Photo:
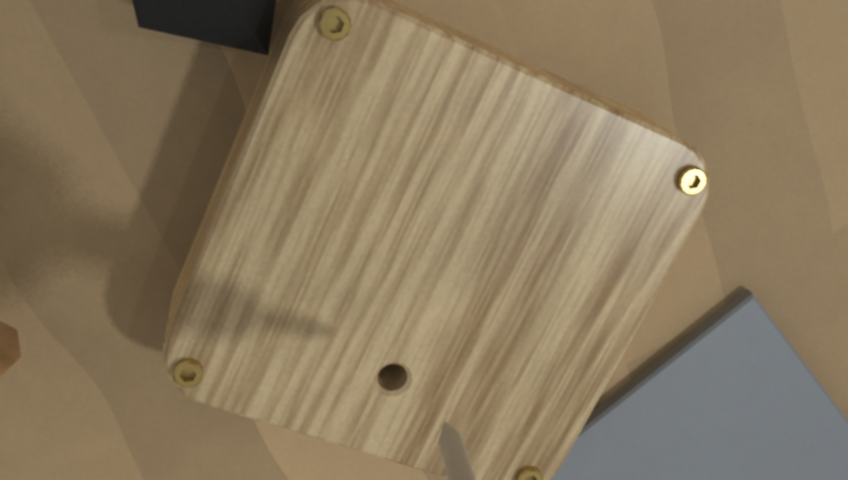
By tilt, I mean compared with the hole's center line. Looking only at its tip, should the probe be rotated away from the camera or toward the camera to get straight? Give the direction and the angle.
Toward the camera, 3°
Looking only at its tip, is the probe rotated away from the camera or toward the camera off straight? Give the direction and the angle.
Away from the camera, 3°
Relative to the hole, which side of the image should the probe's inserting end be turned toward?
Left
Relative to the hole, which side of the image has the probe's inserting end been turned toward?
Right
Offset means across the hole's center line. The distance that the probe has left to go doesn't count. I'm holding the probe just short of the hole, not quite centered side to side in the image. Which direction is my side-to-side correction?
Leftward.
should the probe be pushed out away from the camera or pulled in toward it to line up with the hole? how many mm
pushed out away from the camera, 4.5 mm
